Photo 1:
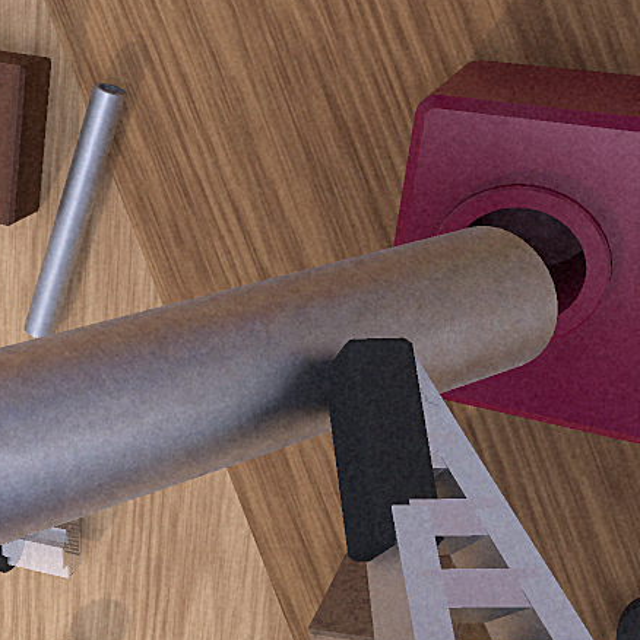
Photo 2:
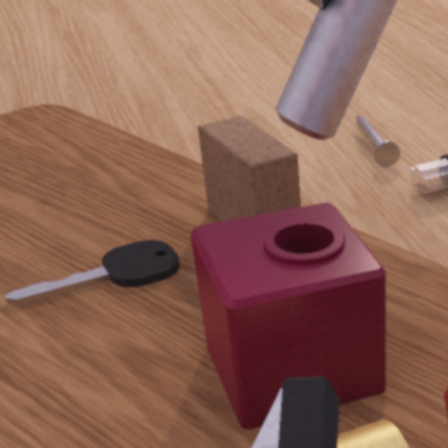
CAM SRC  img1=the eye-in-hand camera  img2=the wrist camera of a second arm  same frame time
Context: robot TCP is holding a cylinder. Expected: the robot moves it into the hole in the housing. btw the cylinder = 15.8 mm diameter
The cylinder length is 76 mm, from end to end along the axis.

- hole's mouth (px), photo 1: (516, 267)
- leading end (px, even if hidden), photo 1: (501, 294)
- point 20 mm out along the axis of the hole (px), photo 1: (497, 310)
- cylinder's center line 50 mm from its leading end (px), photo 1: (135, 403)
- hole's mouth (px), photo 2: (304, 238)
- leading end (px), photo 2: (301, 129)
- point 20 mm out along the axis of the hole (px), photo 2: (300, 171)
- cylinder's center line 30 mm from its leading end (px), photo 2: (354, 14)
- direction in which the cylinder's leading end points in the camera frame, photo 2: [-0.45, 0.85, 0.28]
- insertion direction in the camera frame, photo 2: [-0.03, 0.82, 0.58]
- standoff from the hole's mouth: 35 mm
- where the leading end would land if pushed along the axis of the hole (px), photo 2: (308, 250)
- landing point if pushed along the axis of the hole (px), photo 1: (533, 221)
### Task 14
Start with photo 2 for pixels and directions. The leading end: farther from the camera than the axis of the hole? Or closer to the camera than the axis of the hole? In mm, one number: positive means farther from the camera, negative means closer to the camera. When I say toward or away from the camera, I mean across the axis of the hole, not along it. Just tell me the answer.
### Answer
-7
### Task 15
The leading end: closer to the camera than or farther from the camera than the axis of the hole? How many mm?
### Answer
closer, 7 mm
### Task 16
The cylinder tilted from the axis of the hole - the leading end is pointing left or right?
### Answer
left
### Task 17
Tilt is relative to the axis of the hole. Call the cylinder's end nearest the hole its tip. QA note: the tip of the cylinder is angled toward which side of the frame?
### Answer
Left
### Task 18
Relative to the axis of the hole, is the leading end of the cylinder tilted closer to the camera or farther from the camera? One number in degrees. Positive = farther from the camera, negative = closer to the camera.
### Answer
-13
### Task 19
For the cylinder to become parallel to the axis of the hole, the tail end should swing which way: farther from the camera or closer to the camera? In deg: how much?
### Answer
closer, 13°
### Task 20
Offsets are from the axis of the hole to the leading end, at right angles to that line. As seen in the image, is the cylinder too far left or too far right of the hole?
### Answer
Too far right
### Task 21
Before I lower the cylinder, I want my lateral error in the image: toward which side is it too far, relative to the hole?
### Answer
The right.
